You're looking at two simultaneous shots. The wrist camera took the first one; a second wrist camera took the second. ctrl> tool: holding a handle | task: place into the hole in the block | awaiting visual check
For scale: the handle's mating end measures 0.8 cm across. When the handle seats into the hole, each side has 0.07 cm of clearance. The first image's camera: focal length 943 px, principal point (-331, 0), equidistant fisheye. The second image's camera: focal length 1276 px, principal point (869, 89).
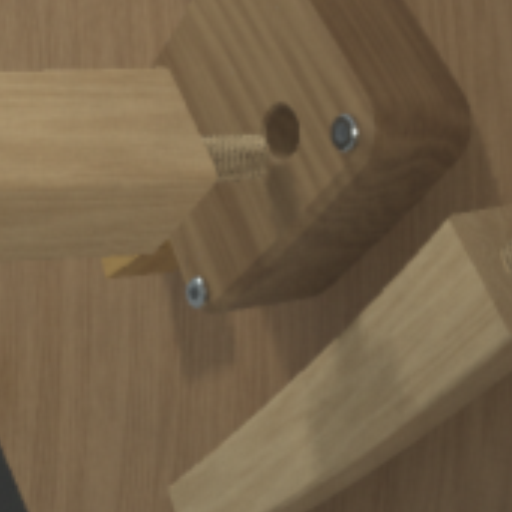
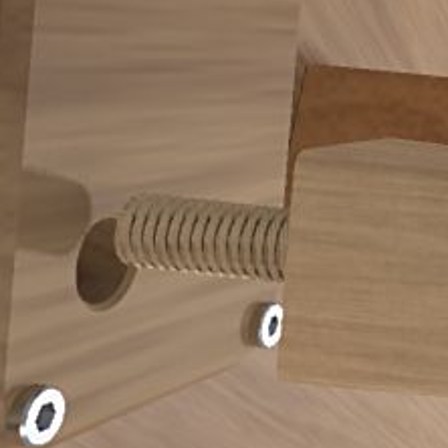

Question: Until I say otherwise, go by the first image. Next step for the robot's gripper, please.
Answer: Move the handle 4 mm toward the top of the picture and 2 mm toward the viewer. Then push it straight in.

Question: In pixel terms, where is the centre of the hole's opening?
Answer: (280, 133)

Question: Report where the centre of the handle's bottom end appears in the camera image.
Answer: (256, 156)

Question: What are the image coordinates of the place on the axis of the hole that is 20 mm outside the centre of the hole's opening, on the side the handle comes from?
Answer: (195, 136)

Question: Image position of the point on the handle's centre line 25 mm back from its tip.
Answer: (145, 162)

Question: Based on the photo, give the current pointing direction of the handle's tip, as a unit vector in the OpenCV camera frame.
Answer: [0.99, 0.03, 0.11]

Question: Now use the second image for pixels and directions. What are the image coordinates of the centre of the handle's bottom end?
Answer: (136, 228)

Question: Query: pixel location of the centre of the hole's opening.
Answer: (109, 261)

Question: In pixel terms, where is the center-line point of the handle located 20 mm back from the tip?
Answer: (320, 249)

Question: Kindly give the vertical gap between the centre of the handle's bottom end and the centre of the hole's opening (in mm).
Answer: 4

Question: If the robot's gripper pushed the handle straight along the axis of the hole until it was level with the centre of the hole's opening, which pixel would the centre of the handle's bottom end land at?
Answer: (101, 225)

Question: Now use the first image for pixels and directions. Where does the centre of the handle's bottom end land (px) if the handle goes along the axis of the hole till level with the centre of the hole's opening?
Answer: (272, 155)
